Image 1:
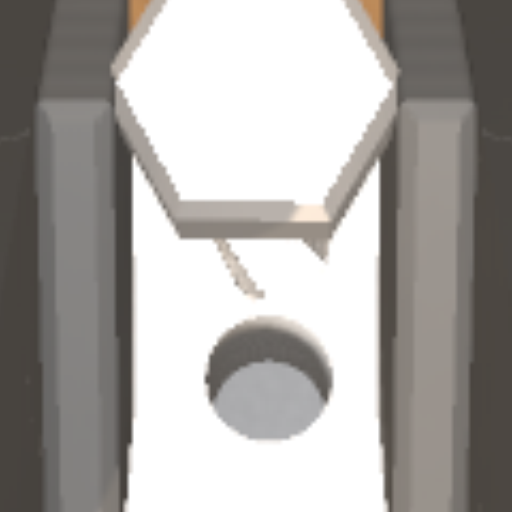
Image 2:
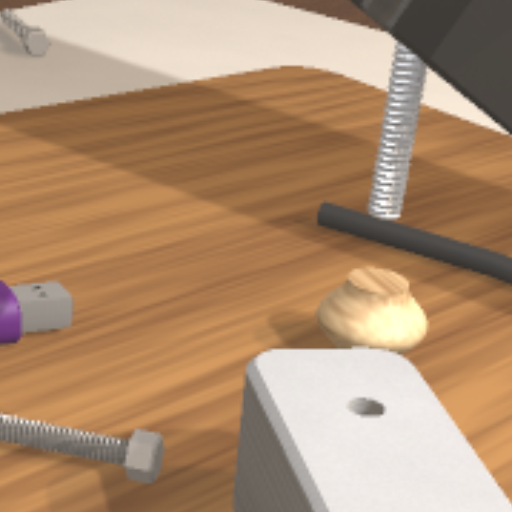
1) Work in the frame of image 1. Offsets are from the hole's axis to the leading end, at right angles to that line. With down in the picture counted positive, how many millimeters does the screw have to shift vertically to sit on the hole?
2 mm
